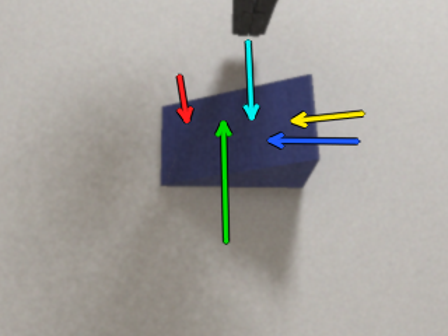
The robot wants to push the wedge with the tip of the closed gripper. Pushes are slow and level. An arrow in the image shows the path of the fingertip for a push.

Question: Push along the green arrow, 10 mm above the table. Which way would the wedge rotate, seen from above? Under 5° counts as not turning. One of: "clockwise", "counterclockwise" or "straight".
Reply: clockwise
